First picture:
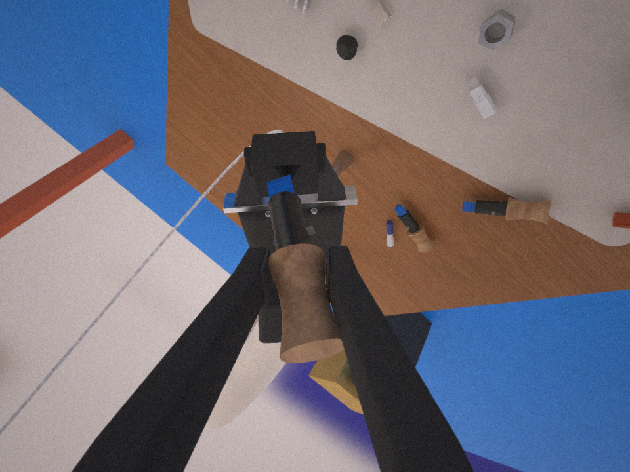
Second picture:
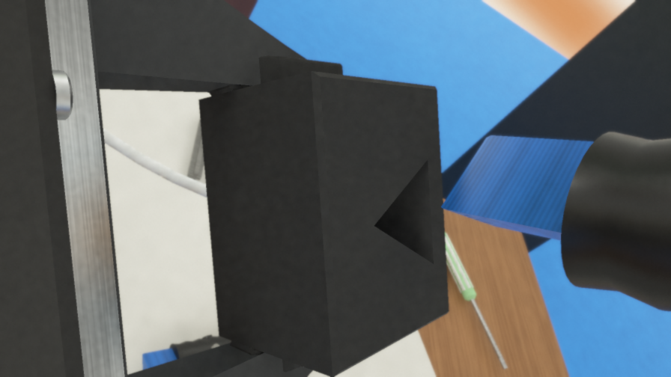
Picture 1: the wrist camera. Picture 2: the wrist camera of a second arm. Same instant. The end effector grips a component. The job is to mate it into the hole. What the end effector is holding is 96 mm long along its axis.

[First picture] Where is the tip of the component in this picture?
[280, 182]
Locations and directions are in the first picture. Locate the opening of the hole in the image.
[287, 172]
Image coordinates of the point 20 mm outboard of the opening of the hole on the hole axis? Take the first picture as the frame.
[287, 194]
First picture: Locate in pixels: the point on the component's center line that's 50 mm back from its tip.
[295, 254]
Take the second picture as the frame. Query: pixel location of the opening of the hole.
[413, 216]
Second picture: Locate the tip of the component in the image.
[473, 189]
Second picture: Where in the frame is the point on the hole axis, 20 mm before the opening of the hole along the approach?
[544, 221]
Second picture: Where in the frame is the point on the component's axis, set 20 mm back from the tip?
[629, 214]
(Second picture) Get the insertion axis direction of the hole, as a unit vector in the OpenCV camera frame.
[-0.73, 0.01, 0.68]
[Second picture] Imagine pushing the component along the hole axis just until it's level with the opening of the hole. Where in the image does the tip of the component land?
[413, 190]
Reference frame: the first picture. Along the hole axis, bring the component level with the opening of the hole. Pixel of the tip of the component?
[280, 171]
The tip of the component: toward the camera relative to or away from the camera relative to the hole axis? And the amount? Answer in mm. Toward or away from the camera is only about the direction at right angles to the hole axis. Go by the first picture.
0 mm
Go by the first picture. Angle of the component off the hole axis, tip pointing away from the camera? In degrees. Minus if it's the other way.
-5
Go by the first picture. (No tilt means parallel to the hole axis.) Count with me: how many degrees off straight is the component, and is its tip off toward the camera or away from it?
5 degrees, toward the camera.
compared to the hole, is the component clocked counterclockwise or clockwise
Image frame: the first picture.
counterclockwise
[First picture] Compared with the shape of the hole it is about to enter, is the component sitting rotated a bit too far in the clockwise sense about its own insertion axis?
No
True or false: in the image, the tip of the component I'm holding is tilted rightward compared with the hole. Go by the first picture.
False
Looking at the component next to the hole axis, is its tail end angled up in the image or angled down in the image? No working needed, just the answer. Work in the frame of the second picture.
Down
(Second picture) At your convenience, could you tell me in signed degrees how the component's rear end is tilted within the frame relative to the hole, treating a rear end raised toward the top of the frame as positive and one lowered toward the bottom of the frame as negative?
-8°
